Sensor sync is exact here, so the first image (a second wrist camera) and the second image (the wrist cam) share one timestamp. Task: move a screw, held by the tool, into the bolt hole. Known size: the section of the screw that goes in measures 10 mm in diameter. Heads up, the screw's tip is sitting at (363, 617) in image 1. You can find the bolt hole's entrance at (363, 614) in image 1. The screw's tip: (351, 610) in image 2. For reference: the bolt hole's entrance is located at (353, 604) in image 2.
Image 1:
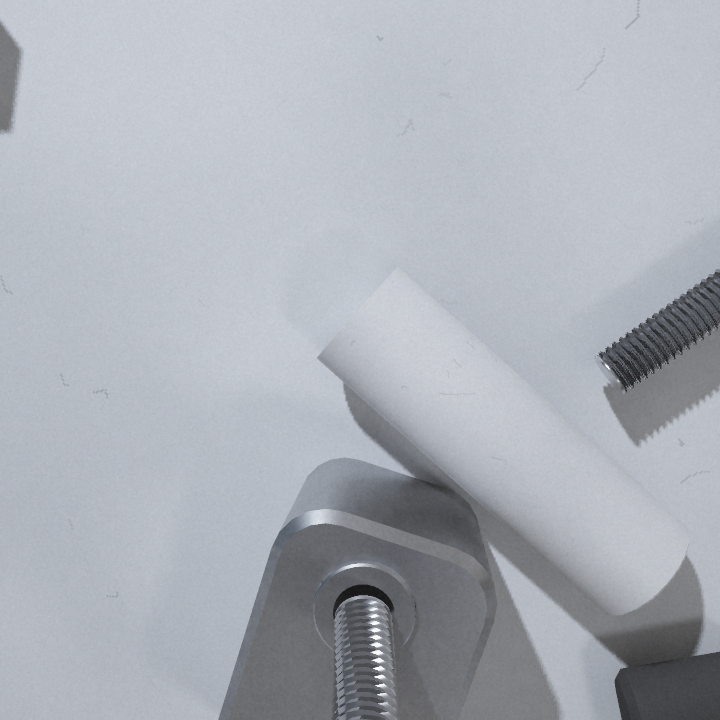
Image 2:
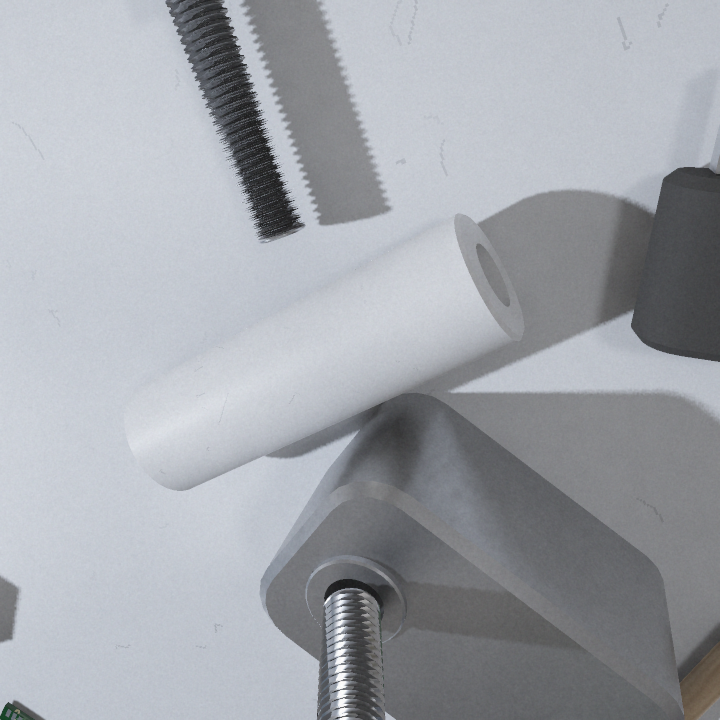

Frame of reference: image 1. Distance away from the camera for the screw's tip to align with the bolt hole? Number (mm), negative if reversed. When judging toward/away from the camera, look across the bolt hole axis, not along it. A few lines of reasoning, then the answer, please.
Image 1: leading end at (363, 617), bolt hole at (363, 614)
Image 2: leading end at (351, 610), bolt hole at (353, 604)
Let g be the gap along the axis, d the offset away from image 1's camera, and s the offset to the right in image 1
s ≈ -0.1 mm
In image 1 it looks 0.5 mm out along the axis: 0.43 g + 0.9 d = 0.5
In image 2 it looks 1.0 mm out along the axis: 0.67 g + 0.08 d - 0.74 s = 1.0
Solving: g = 1.4 mm, d = -0.1 mm
Answer: +0.1

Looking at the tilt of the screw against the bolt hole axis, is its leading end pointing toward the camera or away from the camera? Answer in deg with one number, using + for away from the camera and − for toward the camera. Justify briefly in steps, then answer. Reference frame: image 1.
If it were straight, the screw would be seen about 26° from end-on
It's seen about 41° from end-on
Its rear end leans 41 - 26 = 15° away from the camera, so its leading end points toward the camera
Answer: -15

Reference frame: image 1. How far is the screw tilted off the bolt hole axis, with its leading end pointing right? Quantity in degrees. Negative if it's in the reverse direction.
-6
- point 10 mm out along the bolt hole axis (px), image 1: (359, 642)
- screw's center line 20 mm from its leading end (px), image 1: (365, 711)
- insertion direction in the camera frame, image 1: [0.08, -0.12, 0.99]
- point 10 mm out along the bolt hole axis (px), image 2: (337, 645)
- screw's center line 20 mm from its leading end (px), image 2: (351, 704)
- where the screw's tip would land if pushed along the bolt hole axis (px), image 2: (353, 604)
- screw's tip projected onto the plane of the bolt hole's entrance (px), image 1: (363, 613)
